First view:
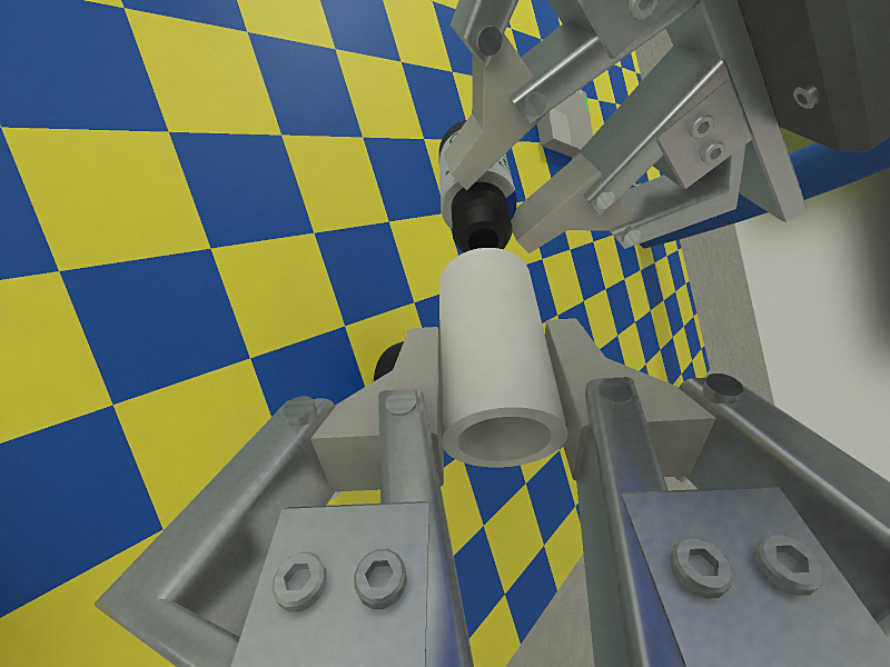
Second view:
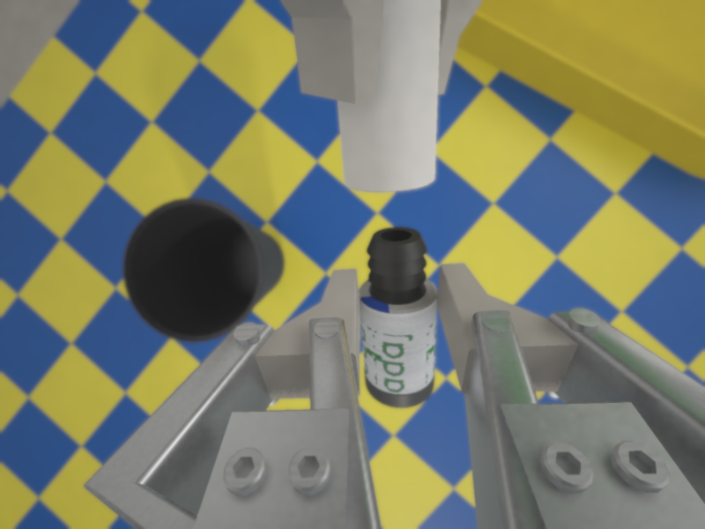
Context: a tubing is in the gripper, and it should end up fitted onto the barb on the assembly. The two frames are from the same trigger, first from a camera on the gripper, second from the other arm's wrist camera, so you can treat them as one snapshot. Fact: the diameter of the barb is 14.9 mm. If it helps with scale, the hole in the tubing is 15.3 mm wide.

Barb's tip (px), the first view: (483, 241)
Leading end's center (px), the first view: (484, 283)
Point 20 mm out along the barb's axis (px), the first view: (491, 298)
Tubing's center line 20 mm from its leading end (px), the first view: (493, 352)
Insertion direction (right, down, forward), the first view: [-0.02, -0.74, 0.68]
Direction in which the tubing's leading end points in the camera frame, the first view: [-0.02, -0.74, 0.68]
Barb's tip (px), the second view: (396, 235)
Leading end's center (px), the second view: (388, 180)
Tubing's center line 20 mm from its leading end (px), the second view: (386, 83)
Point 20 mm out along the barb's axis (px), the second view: (394, 149)
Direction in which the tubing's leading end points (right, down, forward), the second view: [0.08, 0.90, 0.44]
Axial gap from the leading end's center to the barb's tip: 12.8 mm
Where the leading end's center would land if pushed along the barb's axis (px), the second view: (390, 232)
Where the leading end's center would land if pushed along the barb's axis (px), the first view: (480, 249)

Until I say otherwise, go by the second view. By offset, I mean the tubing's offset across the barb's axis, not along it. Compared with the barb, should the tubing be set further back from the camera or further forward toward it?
Further forward
